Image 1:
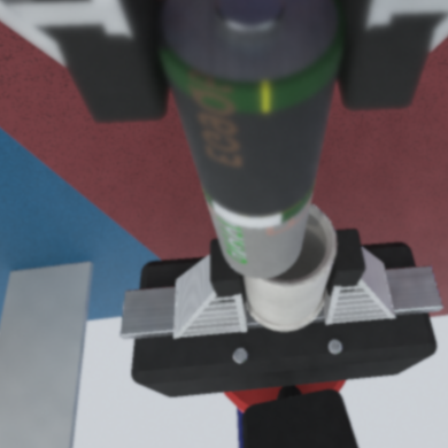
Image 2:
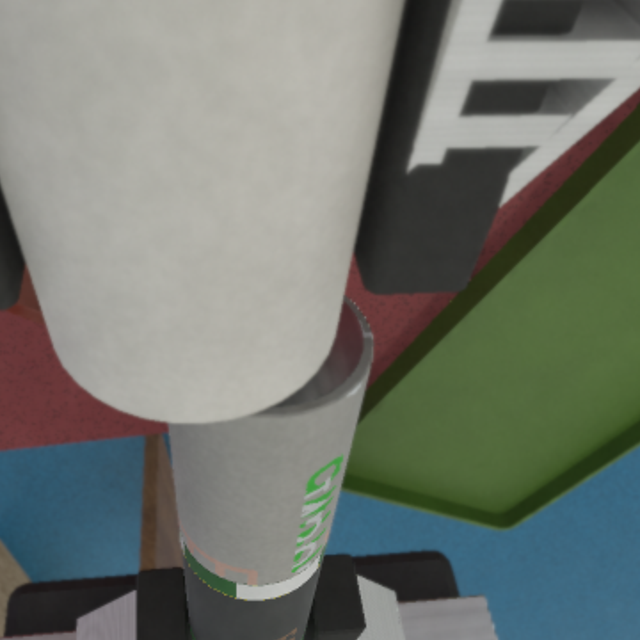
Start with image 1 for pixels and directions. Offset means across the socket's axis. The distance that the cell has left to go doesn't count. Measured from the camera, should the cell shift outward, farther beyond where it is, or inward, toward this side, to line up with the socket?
Outward
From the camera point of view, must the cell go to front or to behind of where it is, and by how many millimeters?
To behind, 1 mm
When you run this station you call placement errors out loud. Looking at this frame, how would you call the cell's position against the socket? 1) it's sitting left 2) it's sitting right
1
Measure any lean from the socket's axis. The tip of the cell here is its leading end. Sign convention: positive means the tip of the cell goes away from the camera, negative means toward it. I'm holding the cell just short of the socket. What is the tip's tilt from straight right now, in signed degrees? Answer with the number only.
4.3
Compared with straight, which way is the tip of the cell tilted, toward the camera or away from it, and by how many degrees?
Away from the camera, 4.3°
